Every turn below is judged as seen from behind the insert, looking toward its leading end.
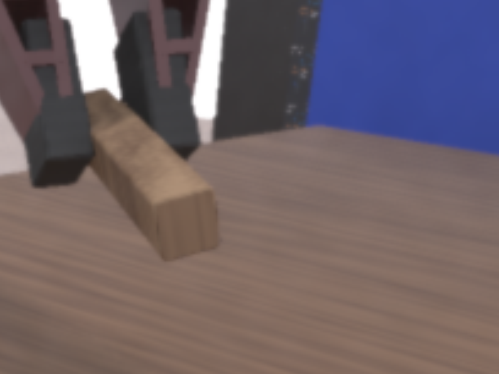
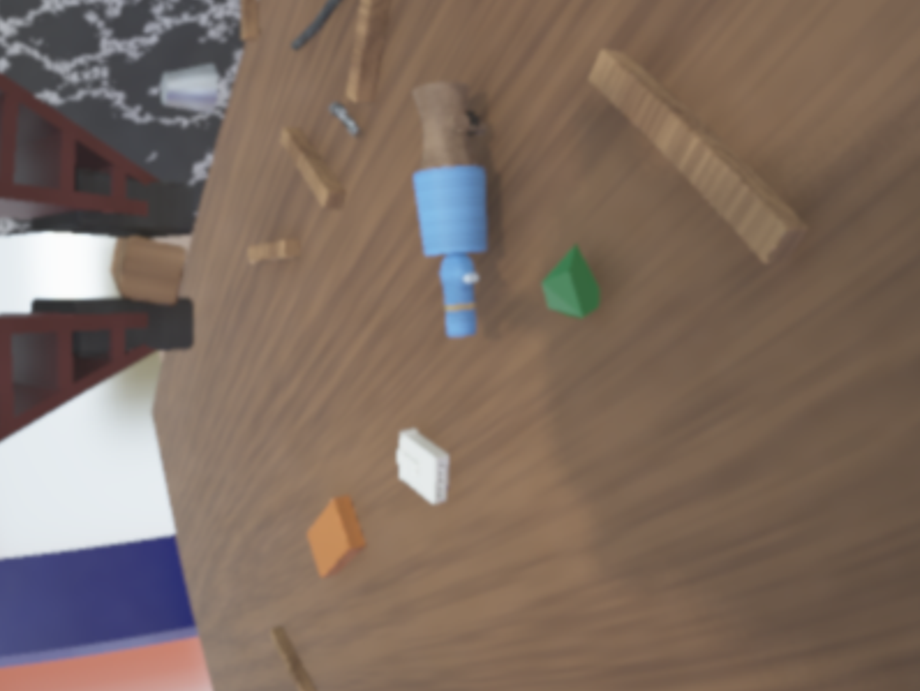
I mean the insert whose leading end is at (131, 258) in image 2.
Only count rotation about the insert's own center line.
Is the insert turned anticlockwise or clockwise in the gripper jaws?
clockwise
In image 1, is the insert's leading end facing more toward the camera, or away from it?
toward
